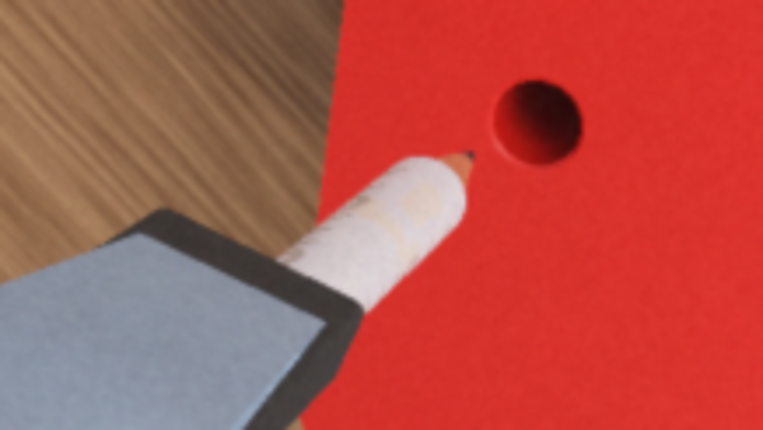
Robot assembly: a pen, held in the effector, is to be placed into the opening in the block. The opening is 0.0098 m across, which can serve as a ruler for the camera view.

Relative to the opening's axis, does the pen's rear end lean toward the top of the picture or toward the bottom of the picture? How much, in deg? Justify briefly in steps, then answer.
Leading end at (471, 154)
30 mm back along its center line: (364, 249)
If it were straight, that would be at (365, 245)
The difference has a component of 4.0 px toward the bottom of the picture
At about 11.26 px/mm, that's 4.0 / 11.26 = 0.4 mm
Its rear end leans asin(0.4 / 30) = 1° that way, so its leading end points toward the top of the picture
Final answer: 1° down
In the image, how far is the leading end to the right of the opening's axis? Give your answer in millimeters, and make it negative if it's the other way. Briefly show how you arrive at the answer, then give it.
Leading end at (471, 154), opening at (536, 124)
Gap along the axis ≈ 17.7 mm
Pushed straight in, it lands at (519, 113)
Its miss has a component of 15.8 px left
Scale that way ≈ 9.08 px/mm
Offset = 15.8 / 9.08 = 1.7 mm
Final answer: -1.7
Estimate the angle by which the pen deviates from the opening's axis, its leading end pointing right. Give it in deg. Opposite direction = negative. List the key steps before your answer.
Leading end at (471, 154)
30 mm back along its center line: (364, 249)
If it were straight, that would be at (365, 245)
The difference has a component of 1.3 px left
At about 11.77 px/mm, that's 1.3 / 11.77 = 0.1 mm
Its rear end leans asin(0.1 / 30) = 0° that way
Final answer: 0
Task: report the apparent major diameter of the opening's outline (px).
91
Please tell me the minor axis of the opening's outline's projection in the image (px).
83
